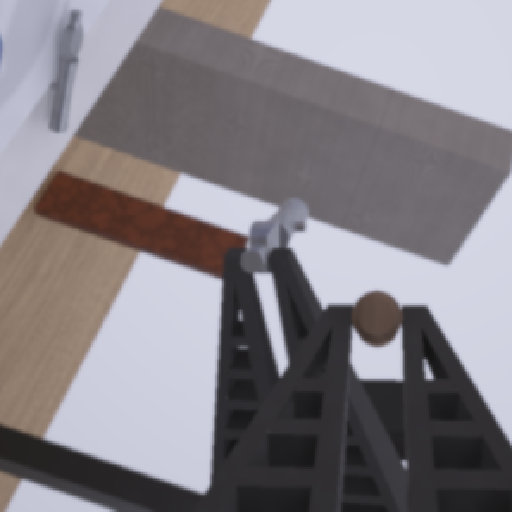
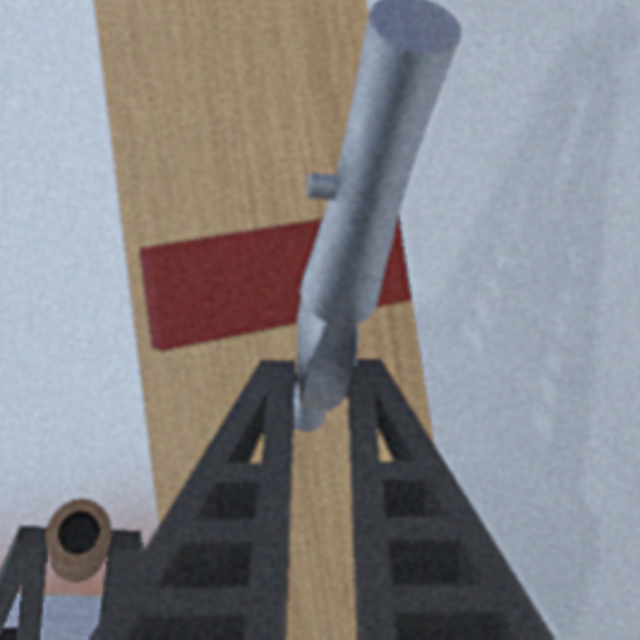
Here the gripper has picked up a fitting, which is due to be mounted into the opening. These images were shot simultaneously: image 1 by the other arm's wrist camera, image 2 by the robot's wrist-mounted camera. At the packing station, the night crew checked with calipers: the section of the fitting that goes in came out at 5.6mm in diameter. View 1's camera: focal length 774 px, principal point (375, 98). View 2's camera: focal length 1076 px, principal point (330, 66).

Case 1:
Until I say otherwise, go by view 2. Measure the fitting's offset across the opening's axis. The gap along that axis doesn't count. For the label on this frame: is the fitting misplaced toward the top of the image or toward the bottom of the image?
Top

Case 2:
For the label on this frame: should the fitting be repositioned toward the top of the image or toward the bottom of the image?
Bottom

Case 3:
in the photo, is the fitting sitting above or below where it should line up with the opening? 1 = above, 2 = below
1

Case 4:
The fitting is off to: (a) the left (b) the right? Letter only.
b

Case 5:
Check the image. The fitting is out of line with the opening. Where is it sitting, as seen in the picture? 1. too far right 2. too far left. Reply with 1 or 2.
1

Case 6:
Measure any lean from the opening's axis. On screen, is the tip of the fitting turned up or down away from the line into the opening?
down

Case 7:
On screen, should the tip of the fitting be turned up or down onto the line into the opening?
up

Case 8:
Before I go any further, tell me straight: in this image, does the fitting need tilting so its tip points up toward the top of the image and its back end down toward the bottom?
Yes
